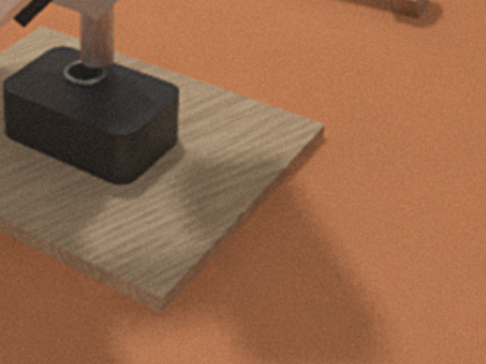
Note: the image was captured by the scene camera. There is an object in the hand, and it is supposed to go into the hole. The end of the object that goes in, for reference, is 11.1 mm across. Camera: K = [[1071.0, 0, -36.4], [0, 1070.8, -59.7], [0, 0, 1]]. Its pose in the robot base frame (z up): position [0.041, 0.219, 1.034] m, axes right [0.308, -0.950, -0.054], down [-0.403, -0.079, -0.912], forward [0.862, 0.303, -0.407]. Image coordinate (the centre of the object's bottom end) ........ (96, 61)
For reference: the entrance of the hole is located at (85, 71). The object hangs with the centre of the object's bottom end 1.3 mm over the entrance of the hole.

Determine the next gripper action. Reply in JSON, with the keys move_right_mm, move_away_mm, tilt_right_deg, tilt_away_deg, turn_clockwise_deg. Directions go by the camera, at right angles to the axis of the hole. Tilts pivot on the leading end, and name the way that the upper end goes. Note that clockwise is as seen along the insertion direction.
{"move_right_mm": -3.8, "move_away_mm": -4.3, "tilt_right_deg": 0, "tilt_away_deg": 0, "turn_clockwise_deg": 0}

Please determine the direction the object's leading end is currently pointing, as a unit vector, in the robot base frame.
[0.00, 0.00, -1.00]

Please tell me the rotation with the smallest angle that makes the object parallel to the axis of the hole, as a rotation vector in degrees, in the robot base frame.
[0, 0, 0]

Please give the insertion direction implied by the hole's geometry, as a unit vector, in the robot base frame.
[0.00, 0.00, -1.00]

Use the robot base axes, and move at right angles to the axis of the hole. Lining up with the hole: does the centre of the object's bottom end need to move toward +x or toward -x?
-x

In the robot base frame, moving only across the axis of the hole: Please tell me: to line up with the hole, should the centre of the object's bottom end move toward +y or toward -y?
+y
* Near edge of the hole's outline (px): (85, 80)
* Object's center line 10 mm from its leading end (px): (96, 34)
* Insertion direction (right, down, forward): [0.05, 0.91, 0.41]
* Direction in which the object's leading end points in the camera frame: [0.05, 0.91, 0.41]
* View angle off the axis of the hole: 59°
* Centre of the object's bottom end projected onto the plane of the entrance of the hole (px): (96, 64)
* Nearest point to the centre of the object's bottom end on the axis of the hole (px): (85, 67)
